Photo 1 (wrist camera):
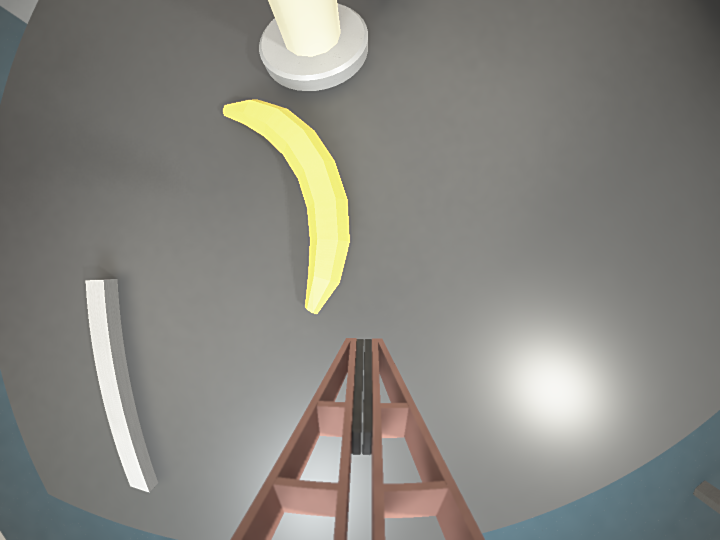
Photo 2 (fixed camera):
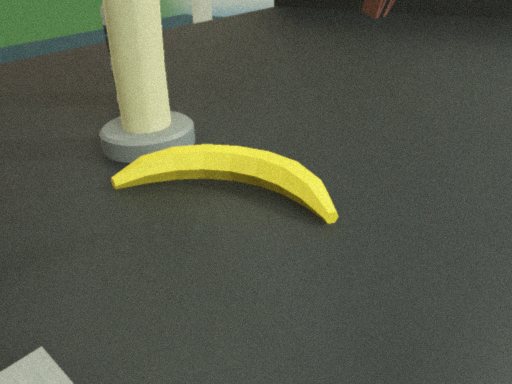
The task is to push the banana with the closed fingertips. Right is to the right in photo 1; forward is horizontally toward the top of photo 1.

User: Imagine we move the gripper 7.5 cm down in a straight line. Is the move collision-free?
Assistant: Yes.
